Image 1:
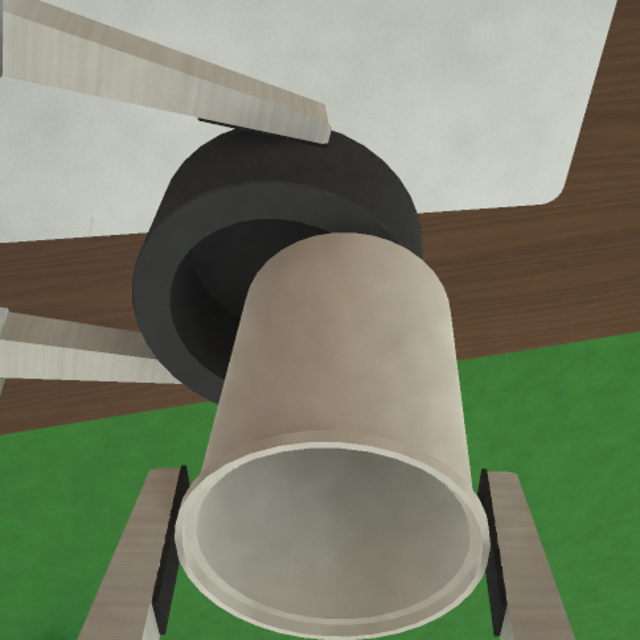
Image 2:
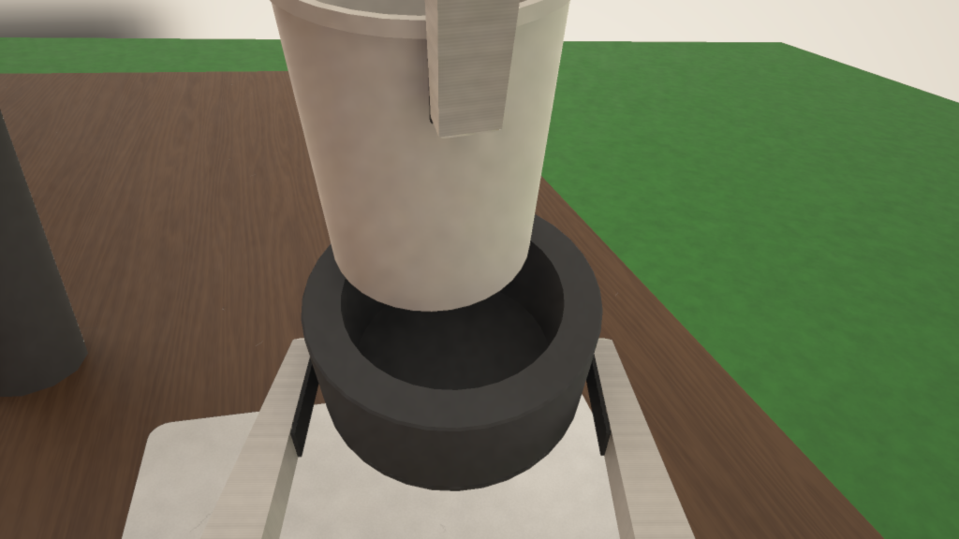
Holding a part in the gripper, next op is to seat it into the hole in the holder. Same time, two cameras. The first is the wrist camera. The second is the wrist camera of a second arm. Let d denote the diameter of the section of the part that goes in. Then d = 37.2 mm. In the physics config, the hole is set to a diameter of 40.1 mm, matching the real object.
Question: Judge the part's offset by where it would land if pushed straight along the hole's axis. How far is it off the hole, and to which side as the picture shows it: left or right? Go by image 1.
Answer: 12 mm to the right
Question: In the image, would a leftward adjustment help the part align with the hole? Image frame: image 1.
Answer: Yes
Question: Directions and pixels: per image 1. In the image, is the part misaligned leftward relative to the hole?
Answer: No
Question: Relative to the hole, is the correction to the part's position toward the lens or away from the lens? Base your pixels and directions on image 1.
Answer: Away from the lens
